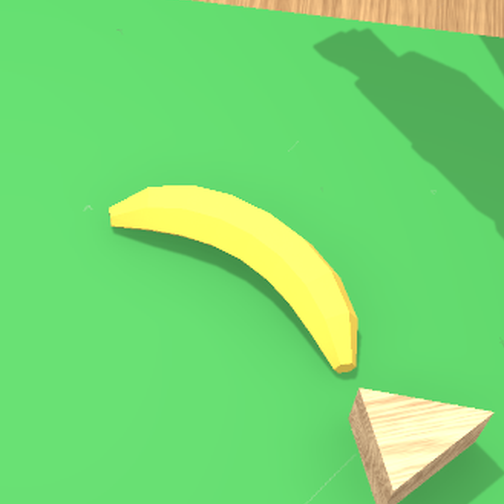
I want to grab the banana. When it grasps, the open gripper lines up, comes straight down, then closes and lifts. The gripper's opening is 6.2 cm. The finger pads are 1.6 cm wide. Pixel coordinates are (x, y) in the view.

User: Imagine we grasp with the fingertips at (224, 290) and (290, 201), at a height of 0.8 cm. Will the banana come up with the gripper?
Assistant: Yes.
